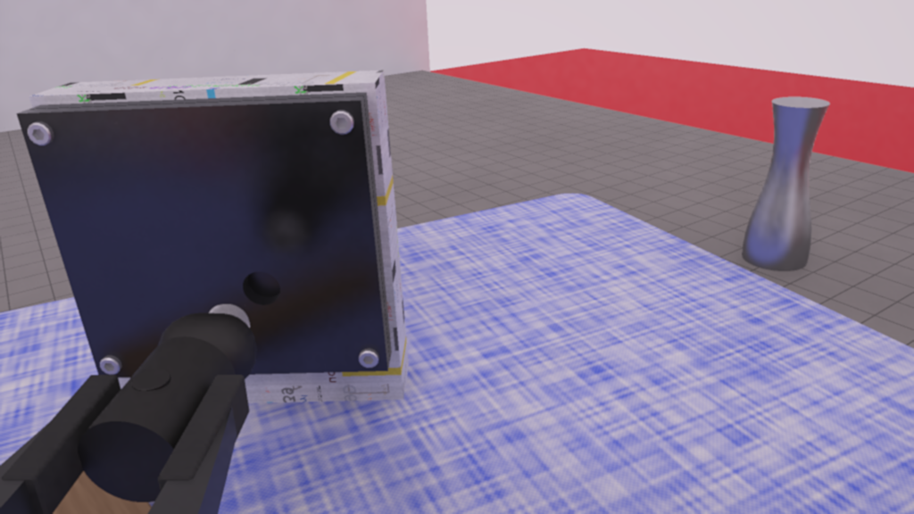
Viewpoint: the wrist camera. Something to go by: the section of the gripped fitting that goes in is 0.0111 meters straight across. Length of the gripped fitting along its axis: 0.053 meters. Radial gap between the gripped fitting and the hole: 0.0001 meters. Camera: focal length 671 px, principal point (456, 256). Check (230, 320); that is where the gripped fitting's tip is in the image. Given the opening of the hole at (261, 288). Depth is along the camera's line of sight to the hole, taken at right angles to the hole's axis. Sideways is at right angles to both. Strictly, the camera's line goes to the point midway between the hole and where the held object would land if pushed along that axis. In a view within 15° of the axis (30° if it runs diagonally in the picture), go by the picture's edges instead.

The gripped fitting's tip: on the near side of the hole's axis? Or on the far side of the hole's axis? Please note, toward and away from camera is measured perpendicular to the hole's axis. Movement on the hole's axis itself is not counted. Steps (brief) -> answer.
Tip at (230, 320), hole at (261, 288)
Gap along the axis ≈ 26.6 mm
Pushed straight in, it lands at (259, 275)
Its miss has a component of 9.9 px to the near side
Scale that way ≈ 2.9 px/mm
Offset = 9.9 / 2.9 = 3.4 mm
Final answer: Near side
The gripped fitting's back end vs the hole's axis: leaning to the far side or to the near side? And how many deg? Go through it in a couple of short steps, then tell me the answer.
If it were straight, the gripped fitting would be seen about 35° from end-on
It's seen about 37° from end-on
Its back end leans 37 - 35 = 2° to the far side, so its tip points to the near side
Final answer: Far side, 2°
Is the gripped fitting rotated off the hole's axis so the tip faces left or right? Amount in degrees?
Right, 1°
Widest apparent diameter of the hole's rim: 39 px
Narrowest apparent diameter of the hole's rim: 32 px
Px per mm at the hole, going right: 3.4
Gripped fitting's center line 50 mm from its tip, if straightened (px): (147, 449)
